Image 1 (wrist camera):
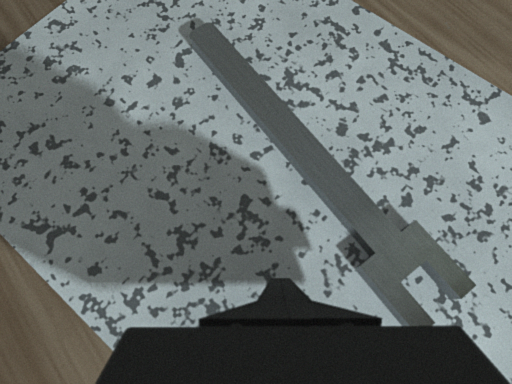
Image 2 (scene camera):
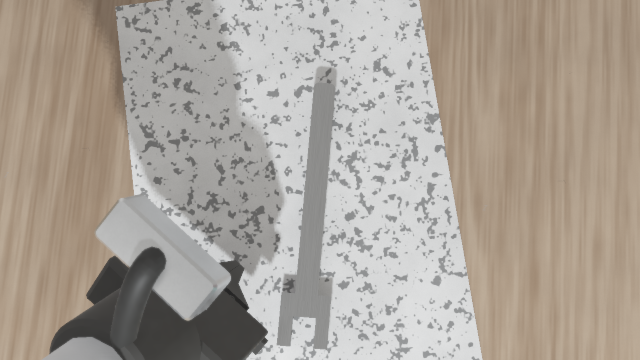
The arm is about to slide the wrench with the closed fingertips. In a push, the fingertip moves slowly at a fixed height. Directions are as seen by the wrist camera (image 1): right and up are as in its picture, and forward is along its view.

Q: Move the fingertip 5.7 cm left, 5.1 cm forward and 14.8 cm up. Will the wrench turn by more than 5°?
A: No

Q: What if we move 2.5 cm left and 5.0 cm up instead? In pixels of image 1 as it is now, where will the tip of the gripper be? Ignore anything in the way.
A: [226, 175]
